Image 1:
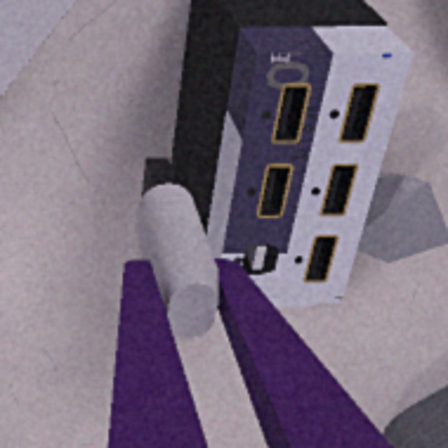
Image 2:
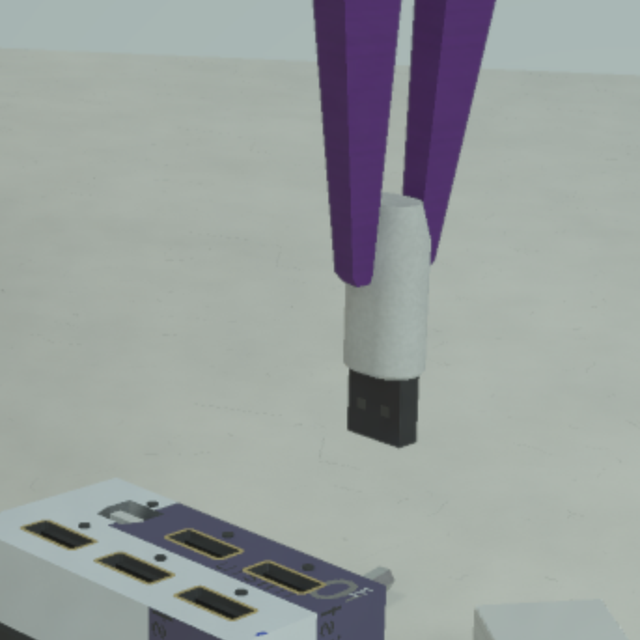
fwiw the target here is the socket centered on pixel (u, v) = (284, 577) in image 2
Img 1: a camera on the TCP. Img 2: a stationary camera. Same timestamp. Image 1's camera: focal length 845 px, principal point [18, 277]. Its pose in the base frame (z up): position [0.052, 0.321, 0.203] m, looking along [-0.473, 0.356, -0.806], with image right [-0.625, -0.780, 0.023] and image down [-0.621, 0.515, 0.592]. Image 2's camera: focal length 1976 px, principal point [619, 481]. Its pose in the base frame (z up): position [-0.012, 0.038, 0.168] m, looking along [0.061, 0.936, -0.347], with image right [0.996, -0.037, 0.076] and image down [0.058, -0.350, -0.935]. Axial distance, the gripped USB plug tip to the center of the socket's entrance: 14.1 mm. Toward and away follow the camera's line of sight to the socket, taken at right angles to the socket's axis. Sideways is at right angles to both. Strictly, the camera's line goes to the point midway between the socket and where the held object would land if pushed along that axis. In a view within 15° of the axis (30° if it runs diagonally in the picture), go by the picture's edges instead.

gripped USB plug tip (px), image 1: [153, 183]
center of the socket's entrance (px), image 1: [290, 114]
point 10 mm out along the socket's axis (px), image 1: [305, 136]
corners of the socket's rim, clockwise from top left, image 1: [285, 86], [308, 86], [296, 140], [274, 141]
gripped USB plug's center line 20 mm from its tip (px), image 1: [170, 240]
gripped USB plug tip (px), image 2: [381, 437]
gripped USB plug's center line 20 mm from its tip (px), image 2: [385, 321]
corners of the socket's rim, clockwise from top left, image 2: [245, 570], [267, 562], [323, 584], [301, 593]
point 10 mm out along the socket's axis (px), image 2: [285, 517]
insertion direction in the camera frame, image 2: [-0.08, 0.93, 0.35]
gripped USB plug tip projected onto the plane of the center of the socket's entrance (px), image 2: [378, 515]
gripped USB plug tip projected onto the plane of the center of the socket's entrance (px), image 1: [143, 150]

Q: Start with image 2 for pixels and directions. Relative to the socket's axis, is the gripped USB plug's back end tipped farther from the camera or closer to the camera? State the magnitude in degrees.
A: 0.0 deg

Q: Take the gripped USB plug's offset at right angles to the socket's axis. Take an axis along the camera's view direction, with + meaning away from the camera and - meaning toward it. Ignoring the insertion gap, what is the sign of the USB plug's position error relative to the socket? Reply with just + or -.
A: +

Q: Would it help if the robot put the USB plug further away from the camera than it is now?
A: No

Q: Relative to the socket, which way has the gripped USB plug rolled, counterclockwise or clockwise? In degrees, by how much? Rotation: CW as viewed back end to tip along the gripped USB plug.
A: 0.0 deg

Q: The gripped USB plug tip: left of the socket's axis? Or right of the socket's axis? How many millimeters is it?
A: 14.8 mm right

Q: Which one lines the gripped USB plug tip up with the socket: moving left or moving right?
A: left
